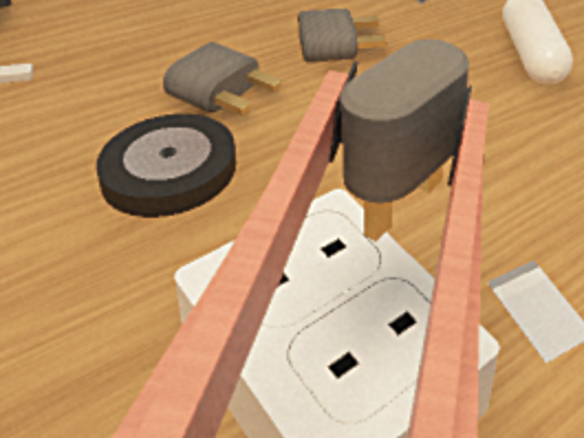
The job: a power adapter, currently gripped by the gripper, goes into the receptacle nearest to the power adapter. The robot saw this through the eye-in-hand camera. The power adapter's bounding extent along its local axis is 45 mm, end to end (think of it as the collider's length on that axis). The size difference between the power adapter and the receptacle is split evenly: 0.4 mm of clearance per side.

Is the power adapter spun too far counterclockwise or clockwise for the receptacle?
Counterclockwise
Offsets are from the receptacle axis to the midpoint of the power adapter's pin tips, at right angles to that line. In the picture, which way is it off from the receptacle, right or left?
right
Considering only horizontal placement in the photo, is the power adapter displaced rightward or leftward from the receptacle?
It's displaced rightward.
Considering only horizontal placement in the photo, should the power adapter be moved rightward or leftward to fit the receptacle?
It should be moved leftward.
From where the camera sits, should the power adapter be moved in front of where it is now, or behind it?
in front
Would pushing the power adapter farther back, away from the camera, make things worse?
Yes
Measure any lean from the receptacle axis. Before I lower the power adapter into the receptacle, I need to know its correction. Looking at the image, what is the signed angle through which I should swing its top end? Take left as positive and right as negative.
-2°
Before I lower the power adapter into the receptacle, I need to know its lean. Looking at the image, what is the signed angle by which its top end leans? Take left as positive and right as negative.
2°
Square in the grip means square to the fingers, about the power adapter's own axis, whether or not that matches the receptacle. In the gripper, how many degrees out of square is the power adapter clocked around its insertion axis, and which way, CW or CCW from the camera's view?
29° CW
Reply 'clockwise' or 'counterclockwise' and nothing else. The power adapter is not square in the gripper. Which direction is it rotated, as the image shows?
clockwise
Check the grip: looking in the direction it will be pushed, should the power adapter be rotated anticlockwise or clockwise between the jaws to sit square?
It should be rotated anticlockwise between the jaws.
